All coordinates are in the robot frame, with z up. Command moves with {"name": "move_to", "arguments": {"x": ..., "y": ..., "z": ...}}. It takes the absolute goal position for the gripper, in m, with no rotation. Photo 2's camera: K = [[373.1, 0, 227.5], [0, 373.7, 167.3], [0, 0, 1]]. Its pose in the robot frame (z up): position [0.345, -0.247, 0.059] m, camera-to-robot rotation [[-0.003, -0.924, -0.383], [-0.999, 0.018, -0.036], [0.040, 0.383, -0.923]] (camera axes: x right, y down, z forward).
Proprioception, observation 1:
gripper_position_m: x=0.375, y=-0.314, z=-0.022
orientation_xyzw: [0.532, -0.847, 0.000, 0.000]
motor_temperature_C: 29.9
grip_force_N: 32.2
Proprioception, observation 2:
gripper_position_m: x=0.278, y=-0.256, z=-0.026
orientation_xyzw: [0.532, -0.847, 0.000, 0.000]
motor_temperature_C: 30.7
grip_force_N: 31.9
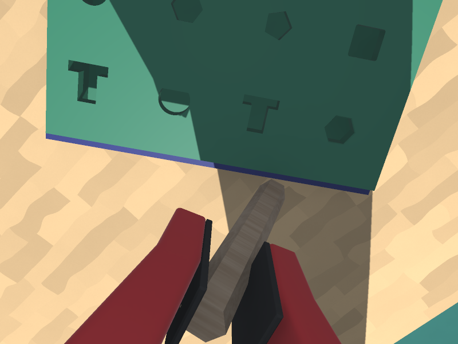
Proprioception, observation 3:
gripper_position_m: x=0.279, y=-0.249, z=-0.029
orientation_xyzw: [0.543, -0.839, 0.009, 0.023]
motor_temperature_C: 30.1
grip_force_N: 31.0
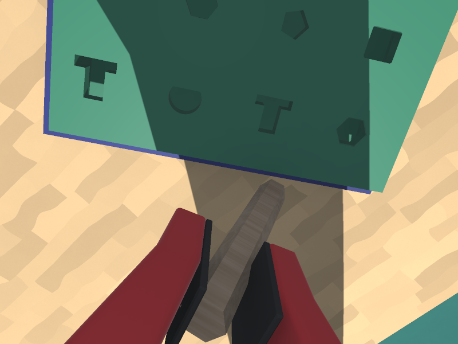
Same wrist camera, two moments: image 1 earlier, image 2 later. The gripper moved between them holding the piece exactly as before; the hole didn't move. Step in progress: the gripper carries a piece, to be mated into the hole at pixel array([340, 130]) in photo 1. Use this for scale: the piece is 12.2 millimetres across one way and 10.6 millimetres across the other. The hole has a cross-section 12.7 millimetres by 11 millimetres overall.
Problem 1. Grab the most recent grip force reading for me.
31.0 N
